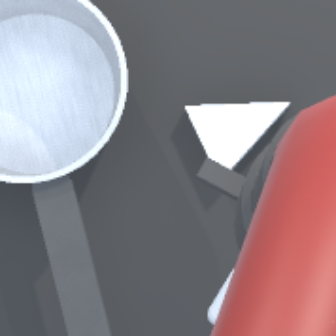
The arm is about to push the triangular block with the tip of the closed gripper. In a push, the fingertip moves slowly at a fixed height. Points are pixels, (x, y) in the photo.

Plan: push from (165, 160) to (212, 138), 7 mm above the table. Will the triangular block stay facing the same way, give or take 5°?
Yes
